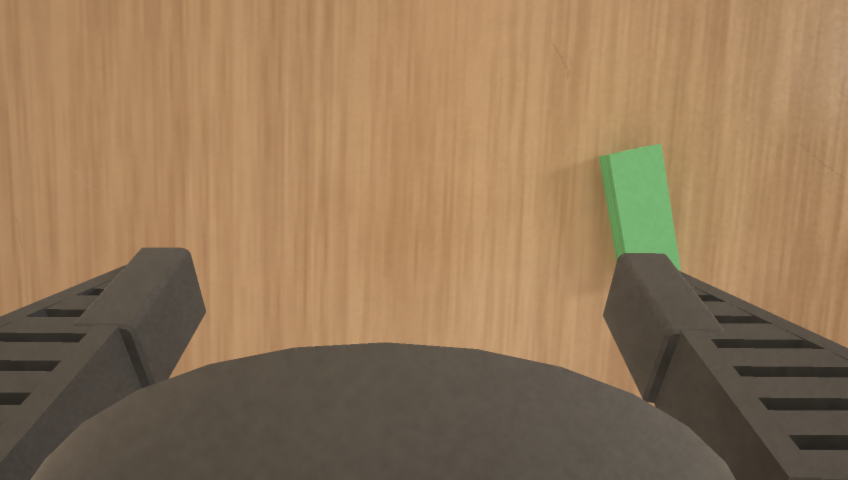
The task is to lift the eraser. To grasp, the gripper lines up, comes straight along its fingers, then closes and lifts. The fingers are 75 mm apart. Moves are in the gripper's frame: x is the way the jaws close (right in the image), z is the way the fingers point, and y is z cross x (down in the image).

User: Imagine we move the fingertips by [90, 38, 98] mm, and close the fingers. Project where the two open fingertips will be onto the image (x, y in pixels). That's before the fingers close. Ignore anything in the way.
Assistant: [546, 215] and [736, 217]

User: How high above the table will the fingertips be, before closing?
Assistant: 10 mm

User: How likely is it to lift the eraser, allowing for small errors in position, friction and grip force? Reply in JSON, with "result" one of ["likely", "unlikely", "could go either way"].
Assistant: {"result": "likely"}

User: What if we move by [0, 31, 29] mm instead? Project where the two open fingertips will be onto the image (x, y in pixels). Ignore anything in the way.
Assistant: [268, 312] and [550, 314]

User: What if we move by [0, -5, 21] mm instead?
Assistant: [231, 204] and [582, 209]
